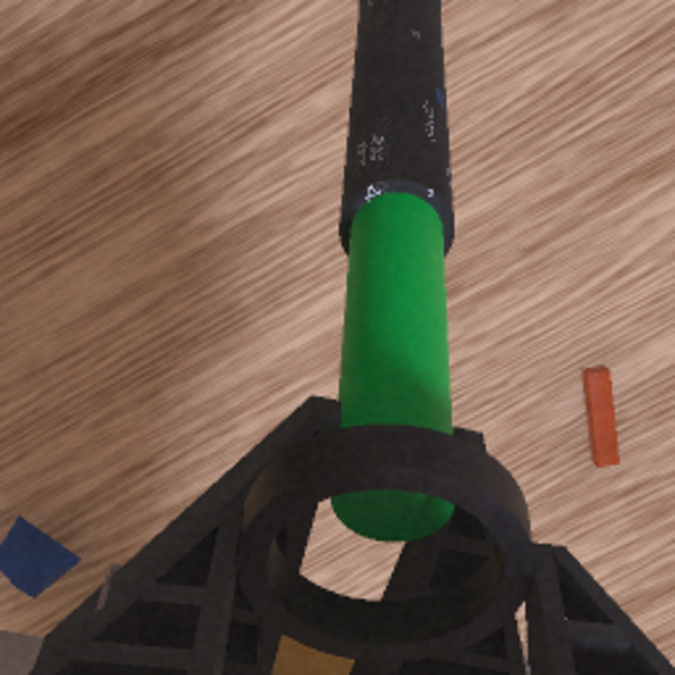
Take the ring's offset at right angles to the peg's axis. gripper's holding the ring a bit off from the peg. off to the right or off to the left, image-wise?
to the left
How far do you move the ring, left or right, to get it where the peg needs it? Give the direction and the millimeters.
0.8 mm right
